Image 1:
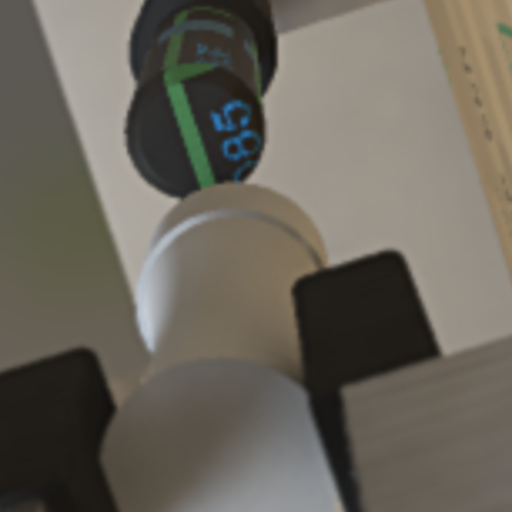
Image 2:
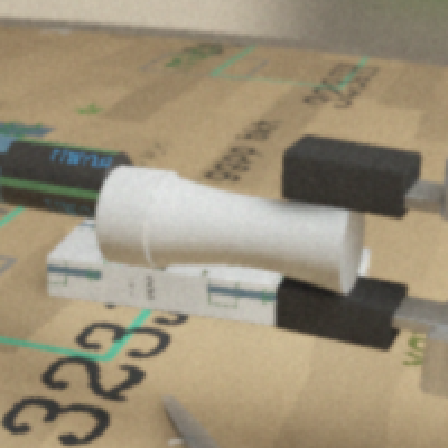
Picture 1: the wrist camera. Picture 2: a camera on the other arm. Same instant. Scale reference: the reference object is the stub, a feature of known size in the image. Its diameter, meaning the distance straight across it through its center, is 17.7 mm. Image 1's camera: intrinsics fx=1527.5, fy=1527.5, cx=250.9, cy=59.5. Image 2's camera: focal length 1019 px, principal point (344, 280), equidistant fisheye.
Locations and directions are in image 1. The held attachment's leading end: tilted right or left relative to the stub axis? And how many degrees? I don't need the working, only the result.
1.8 degrees right

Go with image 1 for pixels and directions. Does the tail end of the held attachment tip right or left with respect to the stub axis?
Left

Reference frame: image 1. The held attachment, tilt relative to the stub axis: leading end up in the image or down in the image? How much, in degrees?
0.6 degrees up

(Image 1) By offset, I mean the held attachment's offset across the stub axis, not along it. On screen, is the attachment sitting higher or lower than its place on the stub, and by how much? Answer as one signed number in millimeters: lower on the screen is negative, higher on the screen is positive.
-15.4 mm

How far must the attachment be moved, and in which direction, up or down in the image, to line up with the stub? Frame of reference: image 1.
15.4 mm up
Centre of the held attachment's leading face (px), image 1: (237, 270)
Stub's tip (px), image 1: (195, 135)
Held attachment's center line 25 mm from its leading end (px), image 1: (230, 344)
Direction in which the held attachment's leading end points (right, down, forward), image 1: [0.02, -0.17, 0.98]
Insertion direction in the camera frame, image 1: [-0.01, -0.16, 0.99]
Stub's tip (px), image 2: (125, 188)
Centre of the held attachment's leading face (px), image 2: (117, 214)
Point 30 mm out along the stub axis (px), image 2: (239, 207)
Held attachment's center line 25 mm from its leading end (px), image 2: (218, 228)
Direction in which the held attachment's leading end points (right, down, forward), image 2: [-0.96, -0.14, 0.22]
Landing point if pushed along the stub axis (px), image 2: (93, 210)
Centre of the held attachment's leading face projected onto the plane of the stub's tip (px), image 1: (236, 256)

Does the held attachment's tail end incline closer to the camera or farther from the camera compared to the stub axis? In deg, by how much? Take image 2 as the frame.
0.7 degrees closer
